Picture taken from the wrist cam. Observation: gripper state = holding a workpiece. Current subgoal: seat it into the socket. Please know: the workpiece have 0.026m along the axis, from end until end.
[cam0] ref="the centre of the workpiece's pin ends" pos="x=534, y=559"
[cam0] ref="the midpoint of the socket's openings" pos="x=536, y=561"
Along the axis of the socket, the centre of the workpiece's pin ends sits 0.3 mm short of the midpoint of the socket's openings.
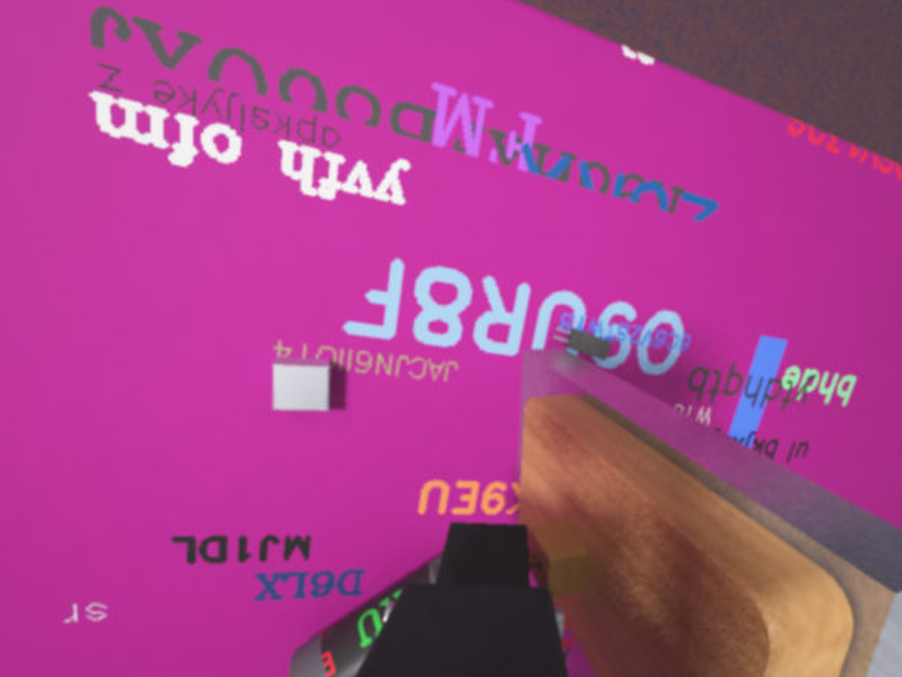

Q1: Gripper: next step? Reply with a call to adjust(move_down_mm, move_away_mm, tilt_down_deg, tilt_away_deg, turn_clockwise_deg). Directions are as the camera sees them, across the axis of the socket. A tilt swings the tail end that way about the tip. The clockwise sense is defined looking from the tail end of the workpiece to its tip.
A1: adjust(0.6, -0.8, -3, 4, -1)

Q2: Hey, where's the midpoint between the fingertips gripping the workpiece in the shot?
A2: x=487, y=560

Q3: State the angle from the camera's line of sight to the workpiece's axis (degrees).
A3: 68

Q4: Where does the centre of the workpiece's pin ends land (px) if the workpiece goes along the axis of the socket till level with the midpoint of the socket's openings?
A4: x=535, y=558
